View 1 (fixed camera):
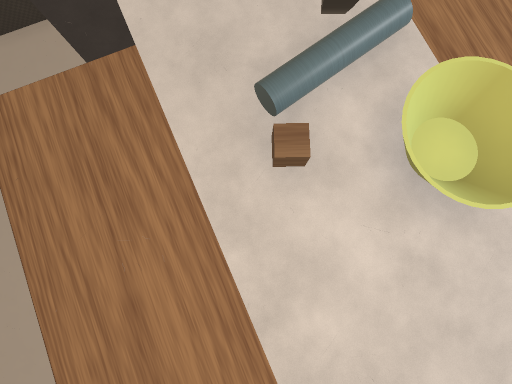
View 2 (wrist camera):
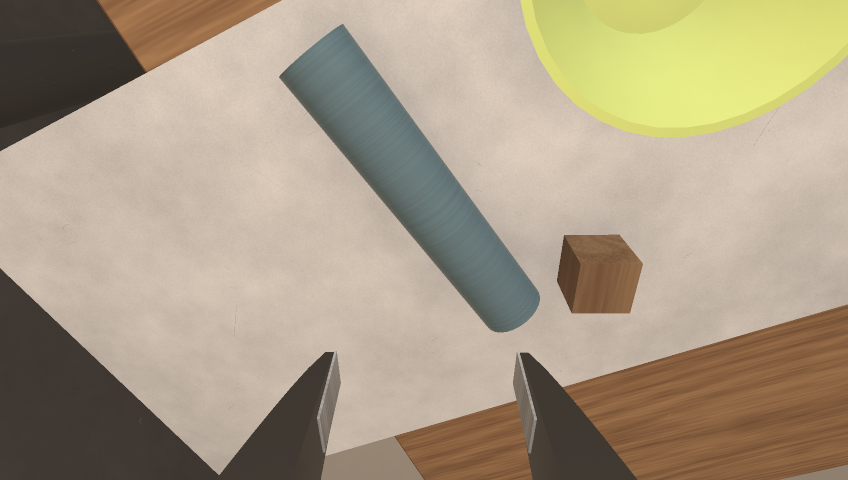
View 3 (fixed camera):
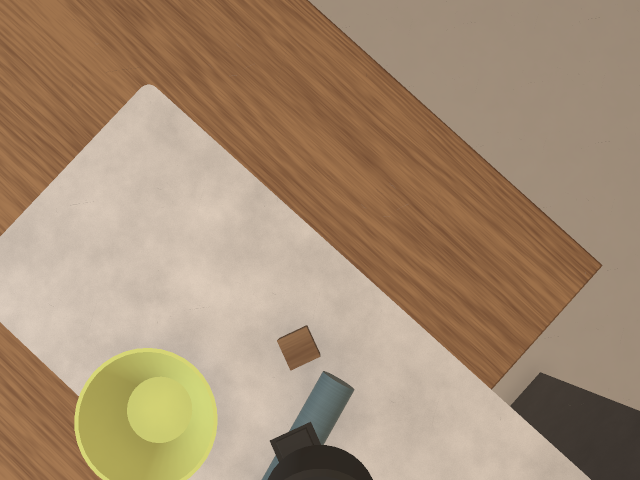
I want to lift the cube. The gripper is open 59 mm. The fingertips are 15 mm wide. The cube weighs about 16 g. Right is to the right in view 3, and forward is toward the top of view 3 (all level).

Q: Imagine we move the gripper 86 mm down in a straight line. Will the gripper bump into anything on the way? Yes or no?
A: Yes
